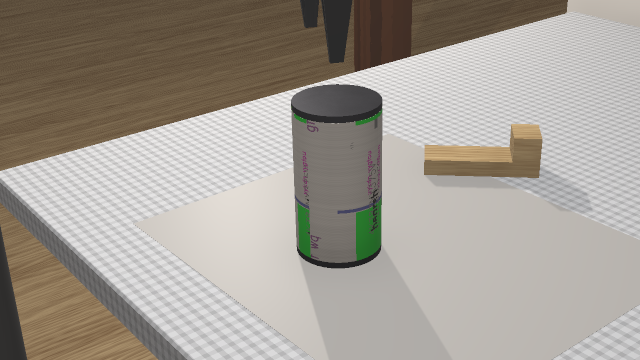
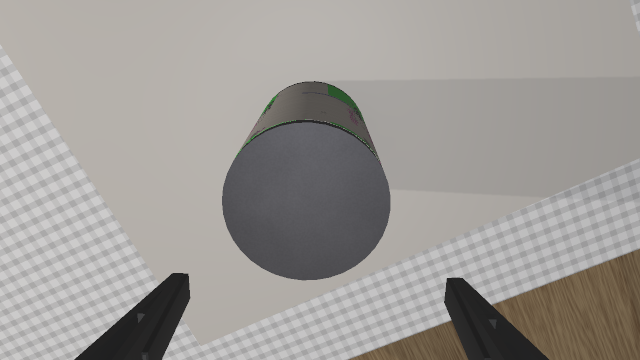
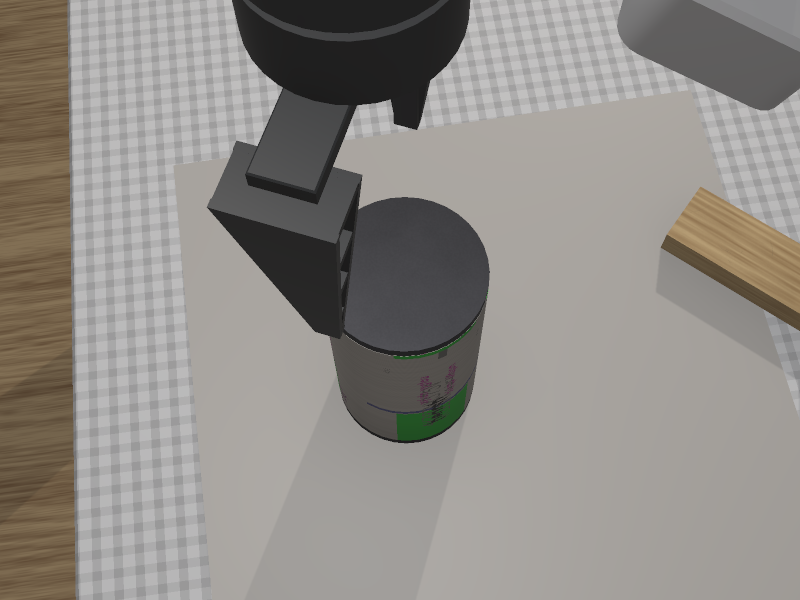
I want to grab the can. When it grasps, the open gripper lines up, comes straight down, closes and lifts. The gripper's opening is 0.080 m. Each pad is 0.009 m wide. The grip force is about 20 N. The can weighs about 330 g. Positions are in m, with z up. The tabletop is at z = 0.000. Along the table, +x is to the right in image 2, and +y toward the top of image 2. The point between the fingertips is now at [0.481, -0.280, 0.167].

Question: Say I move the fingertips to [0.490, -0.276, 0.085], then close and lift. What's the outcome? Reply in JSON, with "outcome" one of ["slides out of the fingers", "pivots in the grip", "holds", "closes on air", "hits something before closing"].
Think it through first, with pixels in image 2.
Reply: Open fingertips: [252, 188] and [423, 191]
Their height above the table: 0.085 m
Way in: a finger hits the can at [237, 229].
Answer: {"outcome": "hits something before closing"}

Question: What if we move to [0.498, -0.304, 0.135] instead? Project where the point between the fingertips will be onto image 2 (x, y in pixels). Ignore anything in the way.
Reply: [361, 300]

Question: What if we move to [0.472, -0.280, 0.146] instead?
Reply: [293, 257]

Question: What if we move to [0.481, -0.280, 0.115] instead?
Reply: [318, 223]

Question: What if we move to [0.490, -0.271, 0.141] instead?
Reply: [342, 230]

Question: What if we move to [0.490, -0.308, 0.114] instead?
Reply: [339, 283]

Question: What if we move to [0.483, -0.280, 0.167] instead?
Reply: [324, 287]

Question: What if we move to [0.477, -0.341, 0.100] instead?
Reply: [310, 329]

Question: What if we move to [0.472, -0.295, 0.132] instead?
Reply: [295, 277]
